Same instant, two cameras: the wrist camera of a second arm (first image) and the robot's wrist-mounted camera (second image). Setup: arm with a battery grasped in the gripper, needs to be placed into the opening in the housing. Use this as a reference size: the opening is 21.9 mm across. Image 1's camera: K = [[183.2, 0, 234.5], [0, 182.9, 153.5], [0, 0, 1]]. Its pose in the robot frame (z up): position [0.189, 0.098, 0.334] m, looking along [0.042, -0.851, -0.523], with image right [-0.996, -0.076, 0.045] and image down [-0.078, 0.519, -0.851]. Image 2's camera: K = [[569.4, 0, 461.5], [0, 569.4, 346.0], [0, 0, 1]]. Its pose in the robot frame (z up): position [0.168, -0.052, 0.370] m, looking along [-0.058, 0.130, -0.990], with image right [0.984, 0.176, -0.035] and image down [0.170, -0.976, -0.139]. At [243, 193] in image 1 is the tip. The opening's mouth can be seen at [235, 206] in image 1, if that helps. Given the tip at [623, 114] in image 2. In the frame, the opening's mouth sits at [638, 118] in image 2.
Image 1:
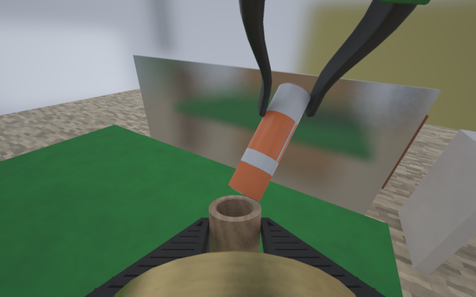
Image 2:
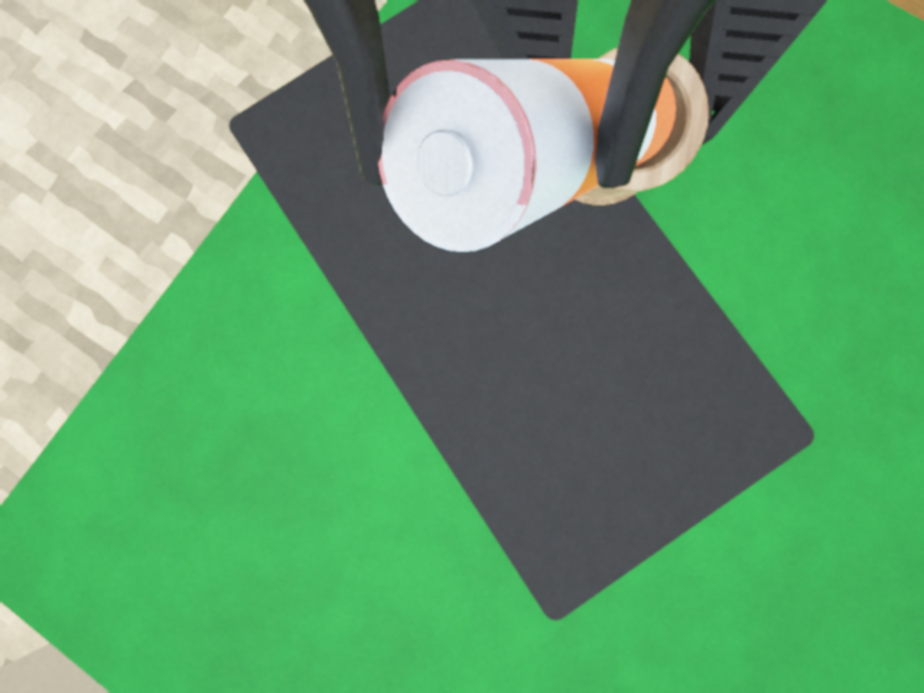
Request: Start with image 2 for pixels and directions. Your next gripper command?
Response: Tilt the battery's back end 29° right and 13° toward the top of the picture, pivoting on its tip. Shift the battery 5.2 mm right and 0.8 mm toward the top of the picture. Then slide it straight in.
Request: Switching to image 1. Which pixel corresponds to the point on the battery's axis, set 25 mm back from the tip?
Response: [262, 156]
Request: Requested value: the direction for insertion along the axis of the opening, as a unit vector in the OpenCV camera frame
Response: [0.00, 0.98, 0.22]
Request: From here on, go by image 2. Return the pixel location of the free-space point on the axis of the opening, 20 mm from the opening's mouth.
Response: [668, 96]
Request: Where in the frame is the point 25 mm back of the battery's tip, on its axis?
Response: [582, 126]
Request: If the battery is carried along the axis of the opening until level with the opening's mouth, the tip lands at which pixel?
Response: [614, 121]
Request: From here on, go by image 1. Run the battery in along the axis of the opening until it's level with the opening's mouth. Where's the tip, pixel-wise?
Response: [243, 205]
